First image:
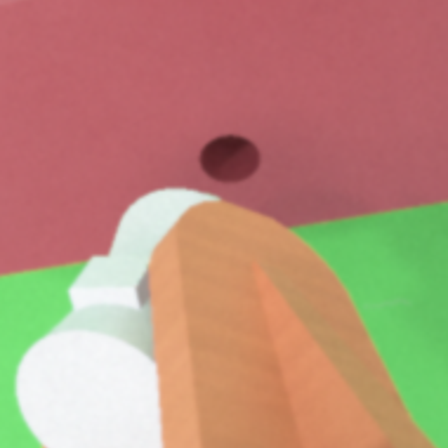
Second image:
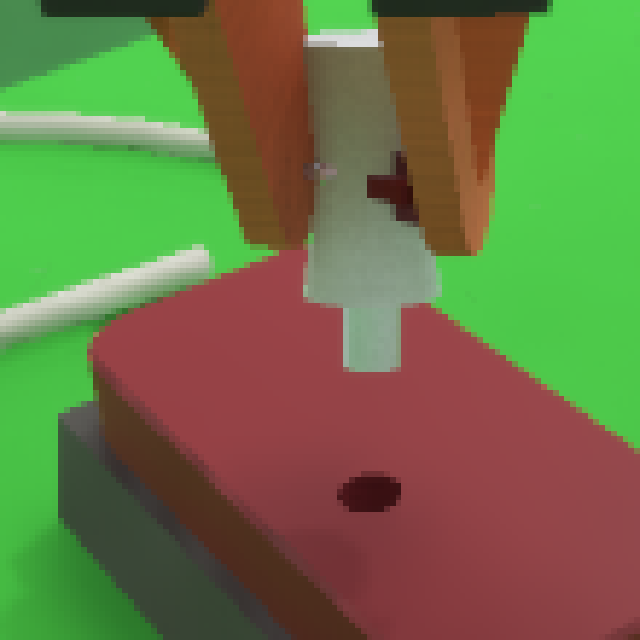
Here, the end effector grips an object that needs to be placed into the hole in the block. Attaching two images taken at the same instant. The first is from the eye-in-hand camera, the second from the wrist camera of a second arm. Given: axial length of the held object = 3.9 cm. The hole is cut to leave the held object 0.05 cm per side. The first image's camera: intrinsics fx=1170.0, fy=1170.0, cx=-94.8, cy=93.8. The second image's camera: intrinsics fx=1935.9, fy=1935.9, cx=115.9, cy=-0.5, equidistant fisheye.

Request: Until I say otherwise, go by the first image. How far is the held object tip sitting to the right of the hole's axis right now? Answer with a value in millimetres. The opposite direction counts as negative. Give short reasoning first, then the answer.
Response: Leading end at (207, 218), hole at (229, 159)
Gap along the axis ≈ 15.9 mm
Pushed straight in, it lands at (204, 141)
Its miss has a component of 24.4 px to the left
Scale that way ≈ 7.99 px/mm
Offset = 24.4 / 7.99 = 3.1 mm
Answer: -3.1
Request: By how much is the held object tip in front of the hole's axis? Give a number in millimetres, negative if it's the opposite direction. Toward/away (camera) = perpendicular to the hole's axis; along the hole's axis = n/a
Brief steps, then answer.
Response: The first image: leading end at (207, 218), hole at (229, 159)
The second image: leading end at (372, 365), hole at (370, 493)
Let g be the gap along the axis, d the offset away from the first image's camera, and s the offset to the right in the first image
s ≈ -3.1 mm
In the first image it looks 6.9 mm out along the axis: 0.58 g + 0.81 d + 0.01 s = 6.9
In the second image it looks 14.9 mm out along the axis: 0.79 g - 0.19 d - 0.58 s = 14.9
Solving: g = 15.9 mm, d = -2.8 mm
Answer: 2.8
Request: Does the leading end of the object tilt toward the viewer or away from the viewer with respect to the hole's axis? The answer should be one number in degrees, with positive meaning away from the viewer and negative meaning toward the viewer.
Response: 11
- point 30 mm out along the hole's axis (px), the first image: (240, 320)
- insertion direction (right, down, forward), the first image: [0.19, -0.54, 0.82]
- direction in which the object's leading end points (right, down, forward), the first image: [0.47, -0.36, 0.81]
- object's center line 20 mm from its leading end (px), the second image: (371, 197)
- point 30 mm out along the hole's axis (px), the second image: (347, 281)
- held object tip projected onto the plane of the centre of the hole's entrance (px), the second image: (383, 473)
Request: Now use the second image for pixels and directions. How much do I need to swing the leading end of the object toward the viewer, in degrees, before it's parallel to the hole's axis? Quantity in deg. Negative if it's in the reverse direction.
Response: -18
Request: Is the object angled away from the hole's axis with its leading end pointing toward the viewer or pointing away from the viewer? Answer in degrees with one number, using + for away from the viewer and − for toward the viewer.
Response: -18
